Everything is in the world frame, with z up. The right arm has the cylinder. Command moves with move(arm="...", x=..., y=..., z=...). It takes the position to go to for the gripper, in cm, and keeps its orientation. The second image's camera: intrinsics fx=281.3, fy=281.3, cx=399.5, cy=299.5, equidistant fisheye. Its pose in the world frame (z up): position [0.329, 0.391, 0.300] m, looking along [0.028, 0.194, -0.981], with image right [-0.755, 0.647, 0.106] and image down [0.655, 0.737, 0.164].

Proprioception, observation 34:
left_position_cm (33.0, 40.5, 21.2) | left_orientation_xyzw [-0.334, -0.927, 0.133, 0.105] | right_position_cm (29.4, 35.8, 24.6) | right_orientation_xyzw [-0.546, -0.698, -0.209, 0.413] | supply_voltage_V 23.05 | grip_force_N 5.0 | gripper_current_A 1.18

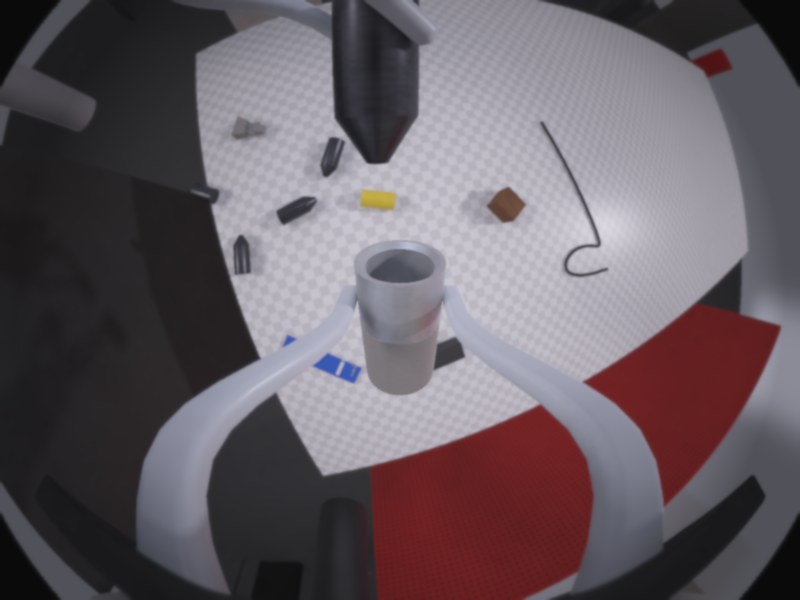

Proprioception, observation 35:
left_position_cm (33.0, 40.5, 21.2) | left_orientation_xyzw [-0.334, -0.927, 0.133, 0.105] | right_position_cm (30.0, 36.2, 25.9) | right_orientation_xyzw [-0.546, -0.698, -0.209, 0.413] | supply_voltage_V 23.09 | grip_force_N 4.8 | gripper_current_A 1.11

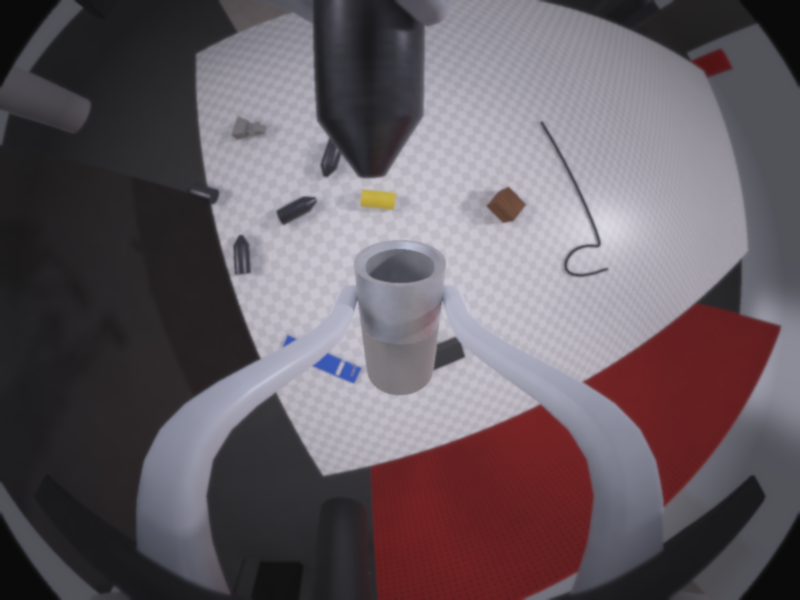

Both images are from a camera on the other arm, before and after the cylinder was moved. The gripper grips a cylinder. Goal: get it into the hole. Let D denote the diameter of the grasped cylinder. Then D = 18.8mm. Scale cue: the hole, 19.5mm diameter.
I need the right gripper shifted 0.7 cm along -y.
move(arm="right", x=30.0, y=35.5, z=25.9)

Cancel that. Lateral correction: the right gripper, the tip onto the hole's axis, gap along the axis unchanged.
move(arm="right", x=29.0, y=36.1, z=24.6)

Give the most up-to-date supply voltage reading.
23.09 V
